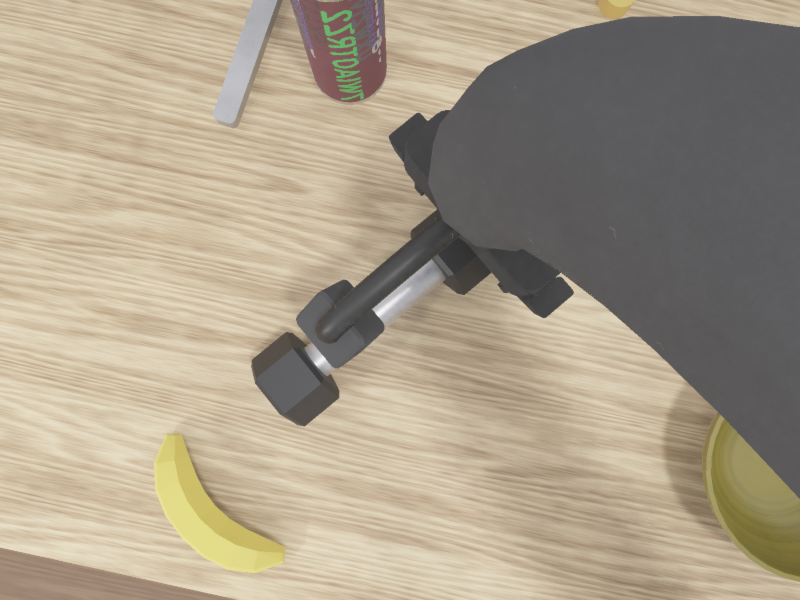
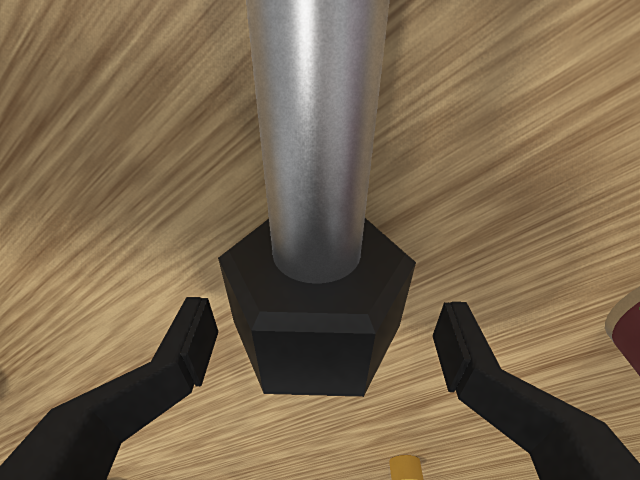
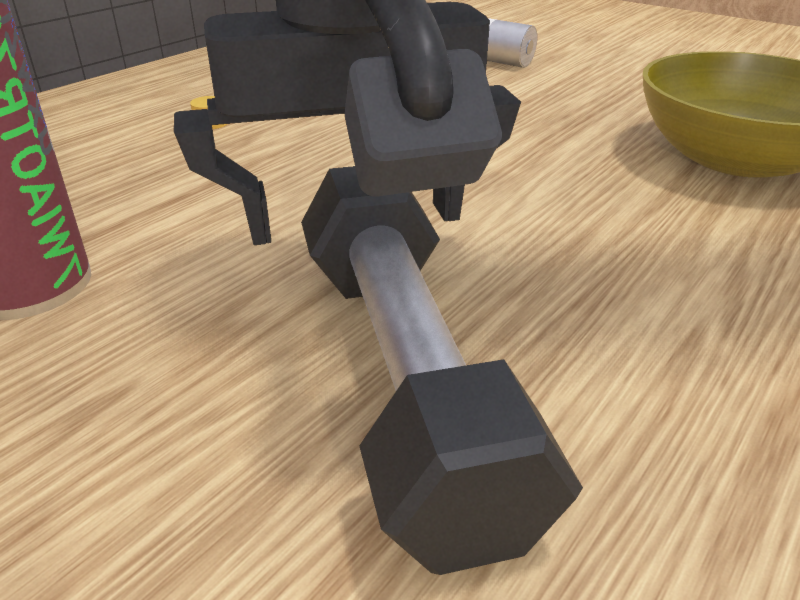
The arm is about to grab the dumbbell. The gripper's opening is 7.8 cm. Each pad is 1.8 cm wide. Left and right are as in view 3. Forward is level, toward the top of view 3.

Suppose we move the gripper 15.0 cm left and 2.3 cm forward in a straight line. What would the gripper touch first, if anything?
The dumbbell
